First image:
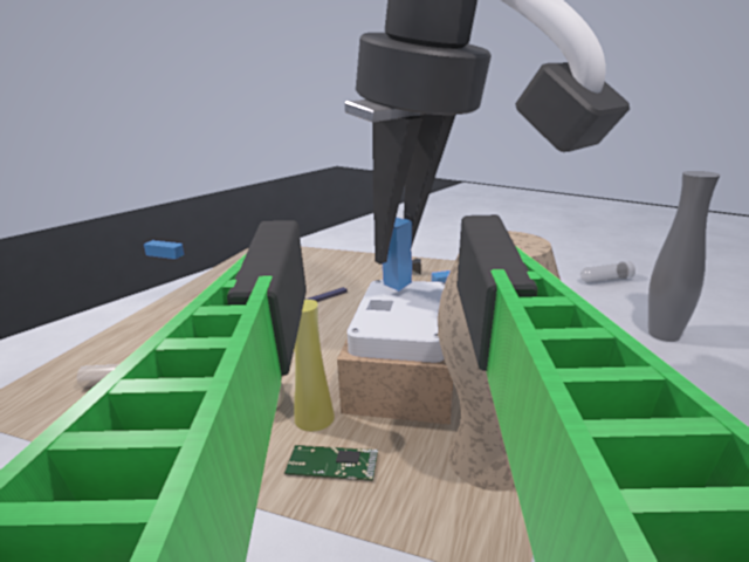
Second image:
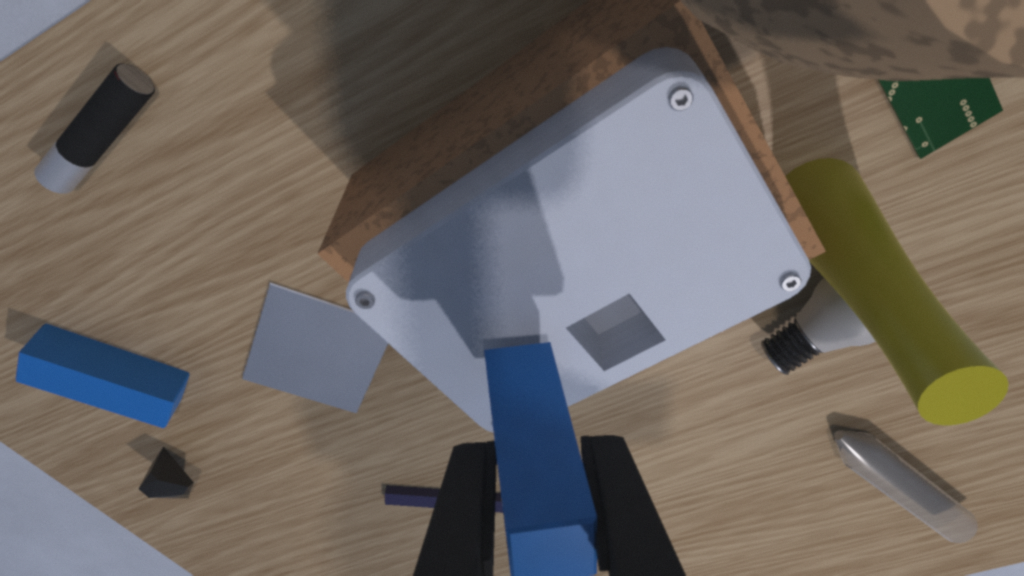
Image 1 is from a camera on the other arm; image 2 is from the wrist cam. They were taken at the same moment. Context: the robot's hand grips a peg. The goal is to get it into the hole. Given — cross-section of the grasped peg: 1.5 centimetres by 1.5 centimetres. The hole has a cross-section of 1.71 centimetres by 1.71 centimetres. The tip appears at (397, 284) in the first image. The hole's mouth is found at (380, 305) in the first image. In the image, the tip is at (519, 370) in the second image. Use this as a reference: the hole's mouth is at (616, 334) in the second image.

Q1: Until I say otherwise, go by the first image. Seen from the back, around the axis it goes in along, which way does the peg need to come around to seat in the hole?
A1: Counterclockwise
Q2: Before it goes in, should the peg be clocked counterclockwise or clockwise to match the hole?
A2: counterclockwise
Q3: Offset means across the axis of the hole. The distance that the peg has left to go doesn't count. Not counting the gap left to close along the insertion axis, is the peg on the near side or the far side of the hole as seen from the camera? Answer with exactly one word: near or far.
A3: far
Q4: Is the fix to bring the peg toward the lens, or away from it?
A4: Toward the lens, 19.5 mm.
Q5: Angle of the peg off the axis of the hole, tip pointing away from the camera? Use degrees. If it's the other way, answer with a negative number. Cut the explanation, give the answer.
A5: 8
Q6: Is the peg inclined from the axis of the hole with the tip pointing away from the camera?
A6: yes
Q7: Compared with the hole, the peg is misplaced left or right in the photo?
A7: Right
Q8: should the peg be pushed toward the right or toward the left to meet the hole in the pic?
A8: toward the left
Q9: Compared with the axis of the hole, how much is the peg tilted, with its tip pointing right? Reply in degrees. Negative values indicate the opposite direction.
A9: 1
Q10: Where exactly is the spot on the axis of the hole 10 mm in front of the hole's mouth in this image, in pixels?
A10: (379, 292)
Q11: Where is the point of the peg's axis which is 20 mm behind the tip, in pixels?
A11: (396, 260)
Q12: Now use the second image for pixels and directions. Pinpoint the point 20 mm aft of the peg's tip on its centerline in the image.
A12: (530, 431)
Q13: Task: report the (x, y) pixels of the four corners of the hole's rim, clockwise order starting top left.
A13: (565, 327), (629, 293), (666, 340), (604, 371)
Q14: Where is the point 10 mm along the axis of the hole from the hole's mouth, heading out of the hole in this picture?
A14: (621, 363)
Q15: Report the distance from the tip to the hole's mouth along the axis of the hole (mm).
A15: 7.1
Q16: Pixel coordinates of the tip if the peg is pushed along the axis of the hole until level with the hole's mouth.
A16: (518, 349)
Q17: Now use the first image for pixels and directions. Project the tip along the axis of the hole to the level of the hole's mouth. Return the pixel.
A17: (397, 293)
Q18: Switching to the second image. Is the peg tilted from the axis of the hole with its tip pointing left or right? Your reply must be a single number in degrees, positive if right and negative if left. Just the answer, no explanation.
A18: -7
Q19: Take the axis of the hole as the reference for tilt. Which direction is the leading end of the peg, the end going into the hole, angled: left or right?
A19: left
